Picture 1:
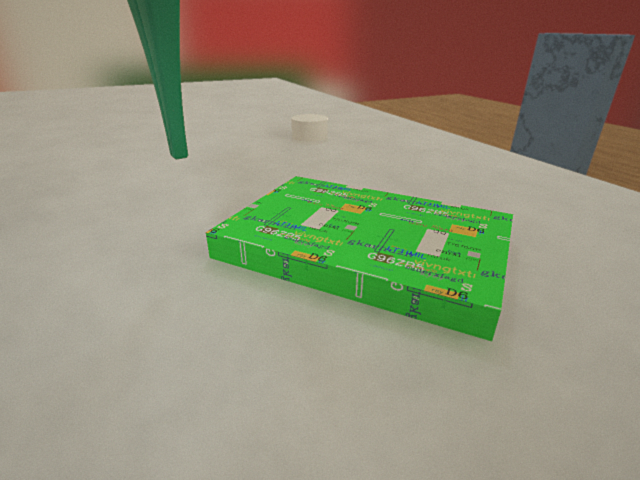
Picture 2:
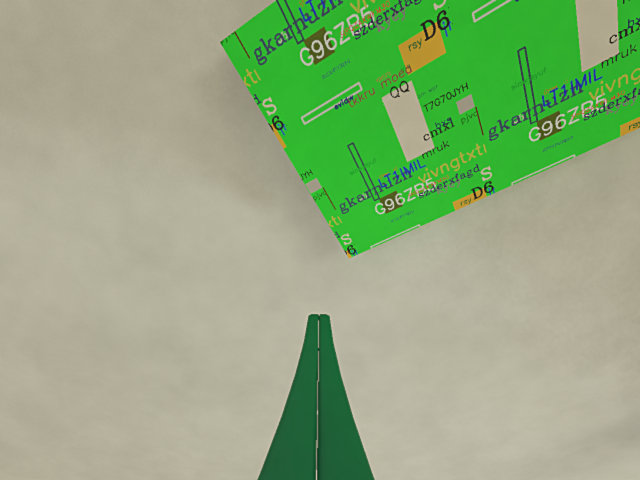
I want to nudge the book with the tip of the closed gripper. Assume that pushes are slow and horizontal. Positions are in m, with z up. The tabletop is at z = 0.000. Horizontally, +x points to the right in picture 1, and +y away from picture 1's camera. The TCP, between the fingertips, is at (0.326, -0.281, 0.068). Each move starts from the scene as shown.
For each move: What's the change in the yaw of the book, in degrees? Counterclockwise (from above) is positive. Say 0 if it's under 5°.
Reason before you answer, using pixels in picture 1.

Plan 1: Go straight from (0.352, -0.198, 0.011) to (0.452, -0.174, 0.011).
Center of mass: (366, 235)
Path: (248, 192) to (356, 183)
Looking along the push, its line passes 0.101 m left of the center of mass.
Pushing on the left turns it clockwise.
Answer: -26

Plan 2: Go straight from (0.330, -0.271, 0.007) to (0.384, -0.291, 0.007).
Center of mass: (366, 235)
Path: (204, 233) to (273, 247)
Looking along the push, its line passes 0.034 m right of the center of mass.
Pushing on the right turns it counterclockwise.
Answer: 9

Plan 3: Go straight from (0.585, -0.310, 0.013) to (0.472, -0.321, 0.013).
Center of mass: (366, 235)
Path: (578, 256) to (408, 264)
Looking along the push, its line passes 0.045 m left of the center of mass.
Pushing on the left turns it clockwise.
Answer: -20

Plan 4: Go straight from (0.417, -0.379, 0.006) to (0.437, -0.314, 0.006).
Center of mass: (366, 235)
Path: (321, 337) to (351, 267)
Looking along the push, its line passes 0.003 m left of the center of mass.
That leaves almost no lever to turn it.
Answer: 0

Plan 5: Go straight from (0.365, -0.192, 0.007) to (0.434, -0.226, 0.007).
Center of mass: (366, 235)
Path: (263, 193) to (340, 209)
Looking along the push, its line passes 0.040 m left of the center of mass.
Pushing on the left turns it clockwise.
Answer: -15

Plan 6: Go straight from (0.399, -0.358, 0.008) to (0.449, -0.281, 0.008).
Center of mass: (366, 235)
Path: (288, 307) to (364, 239)
The line of the push goes through the center of mass.
That leaves almost no lever to turn it.
Answer: 0
